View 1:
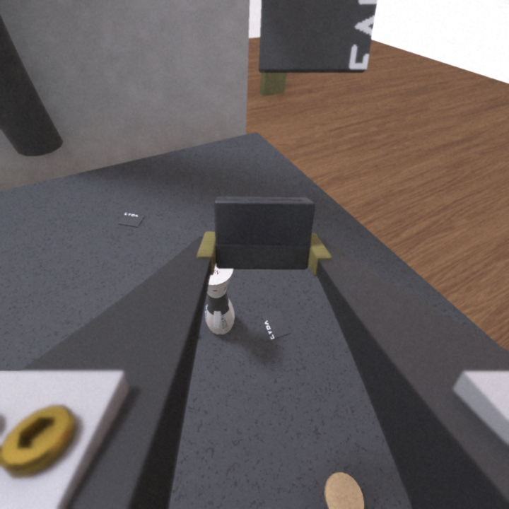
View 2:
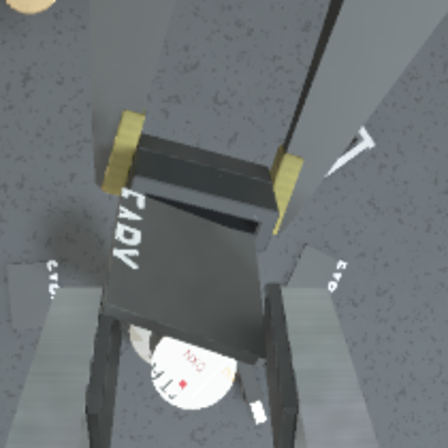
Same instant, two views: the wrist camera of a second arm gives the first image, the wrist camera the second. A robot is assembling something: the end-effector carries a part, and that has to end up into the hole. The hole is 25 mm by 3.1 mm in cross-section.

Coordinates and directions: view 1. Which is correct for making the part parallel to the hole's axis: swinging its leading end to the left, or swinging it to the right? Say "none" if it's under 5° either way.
none
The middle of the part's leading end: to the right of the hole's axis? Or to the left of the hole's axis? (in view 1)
right
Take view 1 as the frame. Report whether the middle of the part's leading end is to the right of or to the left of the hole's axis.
right
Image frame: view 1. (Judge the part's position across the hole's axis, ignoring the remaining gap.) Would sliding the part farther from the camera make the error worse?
No
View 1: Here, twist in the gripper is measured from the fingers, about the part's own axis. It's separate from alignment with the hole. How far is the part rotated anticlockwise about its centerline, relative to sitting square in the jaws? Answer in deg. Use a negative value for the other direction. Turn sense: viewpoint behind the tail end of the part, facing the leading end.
-24
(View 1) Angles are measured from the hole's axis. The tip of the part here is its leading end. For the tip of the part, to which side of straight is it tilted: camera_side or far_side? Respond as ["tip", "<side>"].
["tip", "camera_side"]
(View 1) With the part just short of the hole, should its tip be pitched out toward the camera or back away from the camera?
Back away from the camera
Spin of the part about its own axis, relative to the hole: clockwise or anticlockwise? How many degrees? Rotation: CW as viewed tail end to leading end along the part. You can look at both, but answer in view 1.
clockwise, 7°
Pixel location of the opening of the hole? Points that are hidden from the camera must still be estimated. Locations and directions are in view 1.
(263, 199)
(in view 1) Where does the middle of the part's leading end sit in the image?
(310, 71)
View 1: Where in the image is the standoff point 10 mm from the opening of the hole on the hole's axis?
(265, 167)
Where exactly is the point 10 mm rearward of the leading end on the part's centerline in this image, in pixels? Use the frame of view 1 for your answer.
(316, 16)
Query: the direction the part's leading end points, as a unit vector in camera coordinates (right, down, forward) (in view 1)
[-0.03, 0.94, 0.35]
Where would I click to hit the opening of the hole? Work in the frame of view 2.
(201, 215)
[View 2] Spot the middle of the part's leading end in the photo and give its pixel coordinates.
(187, 217)
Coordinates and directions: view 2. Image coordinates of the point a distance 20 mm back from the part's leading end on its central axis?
(186, 286)
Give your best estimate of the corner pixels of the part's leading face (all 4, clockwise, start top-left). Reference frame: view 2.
(123, 187), (254, 237), (249, 246), (118, 197)
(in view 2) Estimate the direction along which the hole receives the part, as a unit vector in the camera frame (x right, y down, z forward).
[-0.02, -0.53, 0.85]
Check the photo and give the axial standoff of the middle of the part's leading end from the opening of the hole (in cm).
3.19 cm
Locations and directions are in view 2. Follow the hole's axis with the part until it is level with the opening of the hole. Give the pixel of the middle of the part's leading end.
(185, 141)
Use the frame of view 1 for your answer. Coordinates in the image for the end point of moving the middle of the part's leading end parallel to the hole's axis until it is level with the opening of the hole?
(297, 209)
